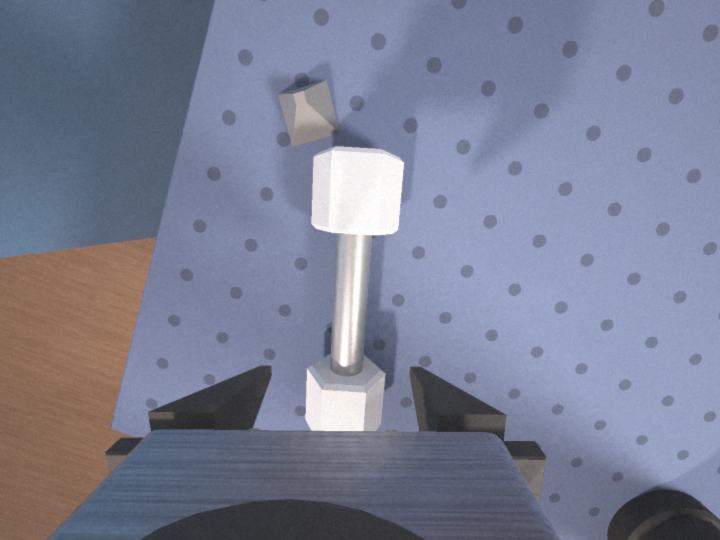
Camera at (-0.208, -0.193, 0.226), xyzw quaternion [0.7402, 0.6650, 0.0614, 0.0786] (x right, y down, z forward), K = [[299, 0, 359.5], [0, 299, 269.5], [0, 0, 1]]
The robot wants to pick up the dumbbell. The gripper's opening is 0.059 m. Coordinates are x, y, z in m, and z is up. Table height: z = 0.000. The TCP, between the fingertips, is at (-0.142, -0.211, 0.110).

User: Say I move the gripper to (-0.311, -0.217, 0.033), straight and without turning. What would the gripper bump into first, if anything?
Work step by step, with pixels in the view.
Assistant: Path of the gripper's tip: (340, 370) to (304, 30)
Height above the table: 0.110 m to 0.033 m
Nothing is in the way.
Answer: Nothing

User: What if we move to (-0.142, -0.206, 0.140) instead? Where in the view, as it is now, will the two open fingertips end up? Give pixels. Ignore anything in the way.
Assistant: (257, 417) and (437, 419)

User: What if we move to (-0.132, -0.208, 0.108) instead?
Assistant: (282, 386) and (416, 387)

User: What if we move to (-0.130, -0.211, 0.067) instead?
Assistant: (297, 349) and (400, 350)

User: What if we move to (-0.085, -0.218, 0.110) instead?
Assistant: (277, 482) and (404, 484)

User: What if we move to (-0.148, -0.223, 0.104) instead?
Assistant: (245, 351) and (377, 352)

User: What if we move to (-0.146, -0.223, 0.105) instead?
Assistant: (245, 358) and (379, 359)

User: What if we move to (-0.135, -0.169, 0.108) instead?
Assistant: (370, 374) and (507, 374)

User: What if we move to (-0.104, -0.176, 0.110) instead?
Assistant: (360, 440) and (492, 441)
